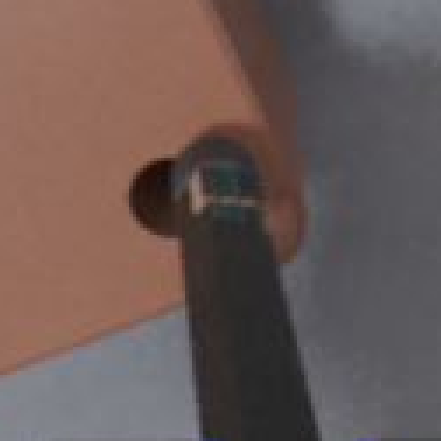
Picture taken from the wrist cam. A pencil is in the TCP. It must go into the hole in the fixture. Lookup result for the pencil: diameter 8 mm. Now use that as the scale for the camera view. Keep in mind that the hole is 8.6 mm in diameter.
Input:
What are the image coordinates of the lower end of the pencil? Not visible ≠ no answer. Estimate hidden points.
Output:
[214, 172]

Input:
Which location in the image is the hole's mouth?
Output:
[172, 197]

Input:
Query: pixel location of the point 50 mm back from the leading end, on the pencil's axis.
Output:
[260, 433]

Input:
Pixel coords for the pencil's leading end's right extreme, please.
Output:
[246, 173]

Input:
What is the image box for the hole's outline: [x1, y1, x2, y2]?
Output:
[128, 157, 216, 238]

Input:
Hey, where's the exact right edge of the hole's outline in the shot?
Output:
[216, 200]

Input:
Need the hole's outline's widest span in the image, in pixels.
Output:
88 px

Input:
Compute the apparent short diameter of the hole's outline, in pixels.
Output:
80 px

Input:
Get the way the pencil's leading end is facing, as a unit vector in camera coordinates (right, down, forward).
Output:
[0.02, -0.33, 0.94]

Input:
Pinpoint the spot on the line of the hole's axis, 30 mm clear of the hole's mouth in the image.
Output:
[159, 339]

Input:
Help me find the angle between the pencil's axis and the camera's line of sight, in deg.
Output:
20°

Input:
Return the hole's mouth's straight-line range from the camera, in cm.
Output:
16.1 cm

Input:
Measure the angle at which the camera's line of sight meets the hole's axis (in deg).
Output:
22°

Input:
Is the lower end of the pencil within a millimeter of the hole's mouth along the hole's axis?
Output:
no

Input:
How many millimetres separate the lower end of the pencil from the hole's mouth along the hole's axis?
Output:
4 mm

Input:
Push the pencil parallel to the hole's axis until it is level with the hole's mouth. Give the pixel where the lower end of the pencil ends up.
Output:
[214, 157]

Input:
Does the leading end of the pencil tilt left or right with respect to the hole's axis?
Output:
left

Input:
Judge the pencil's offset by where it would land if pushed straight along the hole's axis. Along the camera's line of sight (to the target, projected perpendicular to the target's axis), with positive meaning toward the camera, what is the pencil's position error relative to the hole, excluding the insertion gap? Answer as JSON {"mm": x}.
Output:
{"mm": 4}

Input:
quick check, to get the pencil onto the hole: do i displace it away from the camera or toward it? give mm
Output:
away from the camera, 4 mm

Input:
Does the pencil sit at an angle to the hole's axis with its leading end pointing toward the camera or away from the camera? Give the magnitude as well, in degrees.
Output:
away, 2°

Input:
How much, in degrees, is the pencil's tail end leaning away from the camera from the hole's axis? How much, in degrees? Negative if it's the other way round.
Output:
-2
